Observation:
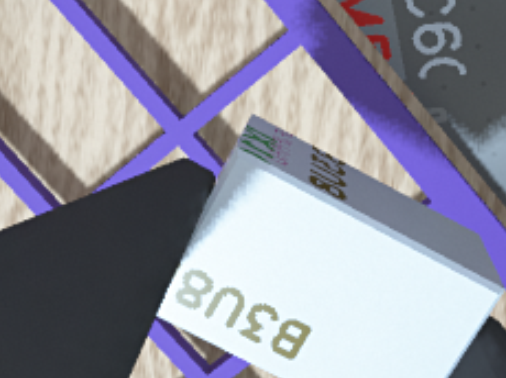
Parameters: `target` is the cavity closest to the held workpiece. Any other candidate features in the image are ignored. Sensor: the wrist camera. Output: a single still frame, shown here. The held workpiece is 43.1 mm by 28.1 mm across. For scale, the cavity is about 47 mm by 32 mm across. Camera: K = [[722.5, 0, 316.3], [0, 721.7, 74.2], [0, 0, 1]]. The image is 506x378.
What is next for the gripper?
Roll the held workpiece 21.8° clockwise, as seen from its tail end. Move the held workpiece 2.5 mm to the left. Then guide it straight in.

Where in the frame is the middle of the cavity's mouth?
(313,168)

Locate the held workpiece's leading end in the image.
(326,241)

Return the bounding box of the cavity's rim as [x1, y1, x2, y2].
[192, 45, 432, 285]

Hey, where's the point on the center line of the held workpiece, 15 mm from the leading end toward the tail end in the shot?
(325,282)

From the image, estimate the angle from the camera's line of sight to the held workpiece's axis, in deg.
23.9

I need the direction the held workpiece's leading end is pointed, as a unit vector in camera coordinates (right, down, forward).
[0.02, -0.19, 0.98]

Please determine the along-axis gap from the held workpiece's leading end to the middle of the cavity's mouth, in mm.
42.0

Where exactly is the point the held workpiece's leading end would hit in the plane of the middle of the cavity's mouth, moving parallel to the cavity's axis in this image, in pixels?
(323,169)
